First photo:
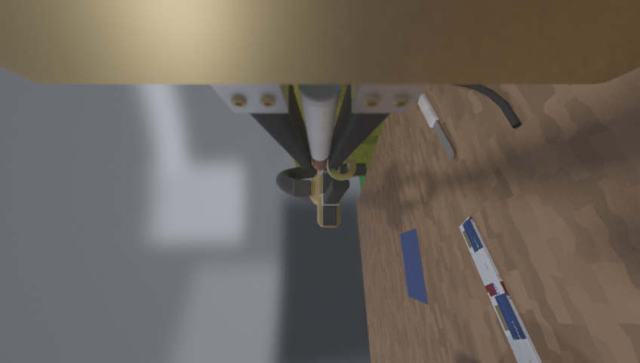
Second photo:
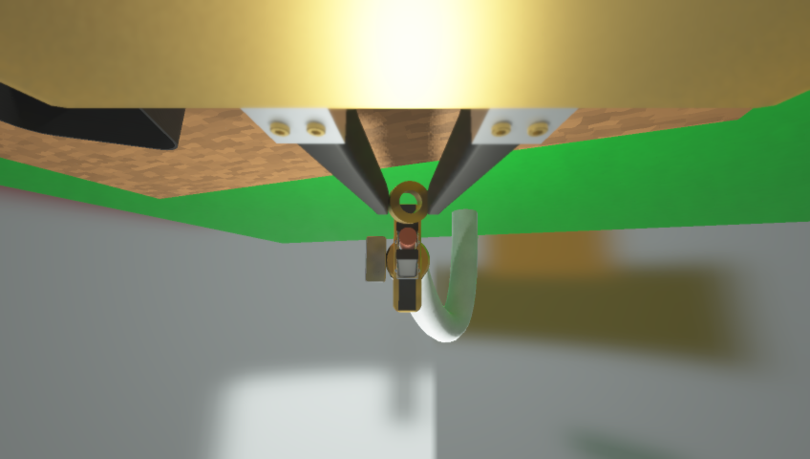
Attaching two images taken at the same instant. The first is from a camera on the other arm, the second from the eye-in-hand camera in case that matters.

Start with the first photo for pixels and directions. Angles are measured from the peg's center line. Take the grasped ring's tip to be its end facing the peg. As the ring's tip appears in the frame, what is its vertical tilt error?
Tip tilted down

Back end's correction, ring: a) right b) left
a

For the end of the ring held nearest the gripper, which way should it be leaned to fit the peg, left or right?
right

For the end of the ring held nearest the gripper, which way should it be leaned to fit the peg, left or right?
right

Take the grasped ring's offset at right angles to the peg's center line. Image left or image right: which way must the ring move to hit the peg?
Image left

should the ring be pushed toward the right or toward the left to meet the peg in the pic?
toward the left

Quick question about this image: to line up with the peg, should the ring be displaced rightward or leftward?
It should be displaced leftward.
